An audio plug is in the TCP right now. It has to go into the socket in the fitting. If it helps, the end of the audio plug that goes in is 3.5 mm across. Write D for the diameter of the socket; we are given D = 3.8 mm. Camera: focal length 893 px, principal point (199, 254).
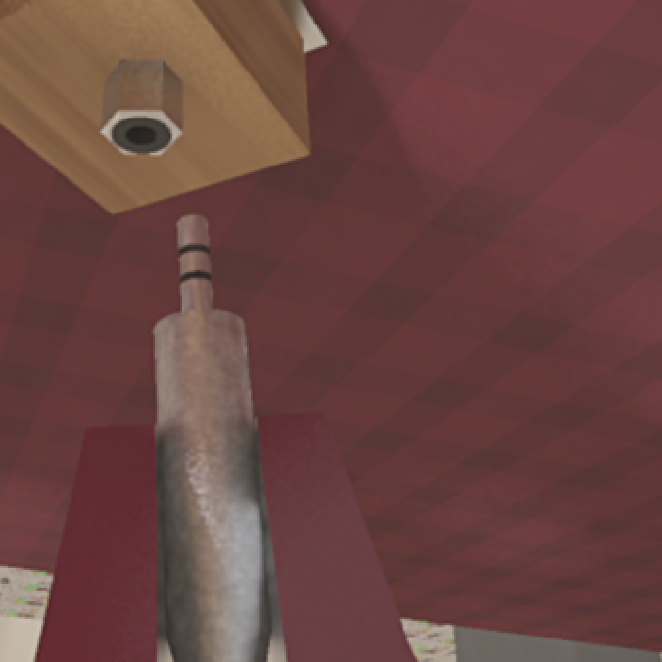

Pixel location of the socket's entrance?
(141, 135)

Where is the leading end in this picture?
(192, 219)

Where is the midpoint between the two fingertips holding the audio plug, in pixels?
(206, 437)

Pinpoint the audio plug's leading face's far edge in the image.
(191, 224)

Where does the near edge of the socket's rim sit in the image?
(141, 125)

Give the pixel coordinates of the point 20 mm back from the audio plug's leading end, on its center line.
(202, 379)

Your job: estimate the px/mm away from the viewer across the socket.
5.1

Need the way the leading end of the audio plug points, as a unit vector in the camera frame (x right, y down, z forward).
[-0.06, -0.89, 0.46]

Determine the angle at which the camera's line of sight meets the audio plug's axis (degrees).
60

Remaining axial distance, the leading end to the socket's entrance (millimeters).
8.0 mm

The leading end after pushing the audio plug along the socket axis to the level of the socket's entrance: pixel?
(192, 163)

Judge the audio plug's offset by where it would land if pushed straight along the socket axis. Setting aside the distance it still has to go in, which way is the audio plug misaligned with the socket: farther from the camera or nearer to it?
Farther

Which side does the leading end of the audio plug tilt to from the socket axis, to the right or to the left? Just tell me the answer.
Left

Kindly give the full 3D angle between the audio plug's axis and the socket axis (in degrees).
4
